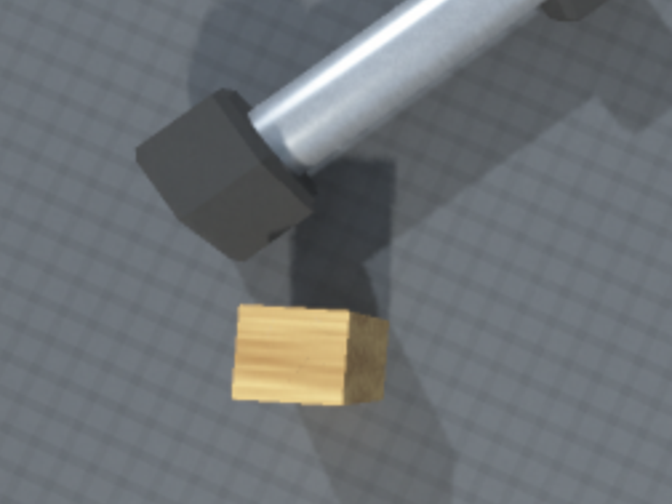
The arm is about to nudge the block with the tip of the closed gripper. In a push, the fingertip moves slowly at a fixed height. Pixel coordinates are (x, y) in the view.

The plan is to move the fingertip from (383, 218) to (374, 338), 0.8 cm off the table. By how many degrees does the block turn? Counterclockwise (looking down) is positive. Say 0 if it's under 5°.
-63
